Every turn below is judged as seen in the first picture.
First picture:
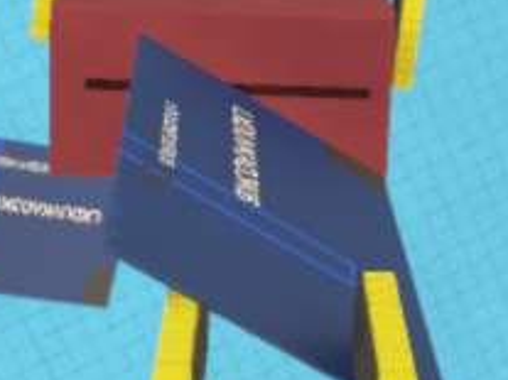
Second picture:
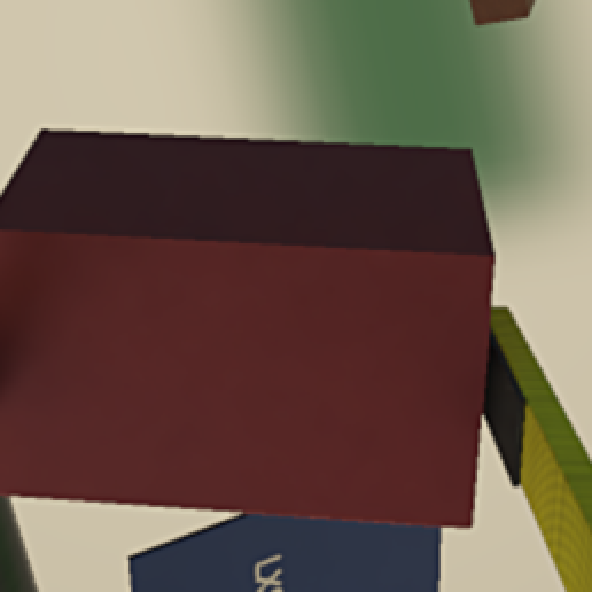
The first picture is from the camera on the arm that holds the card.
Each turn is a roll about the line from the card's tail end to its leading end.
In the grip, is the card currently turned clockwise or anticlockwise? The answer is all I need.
clockwise
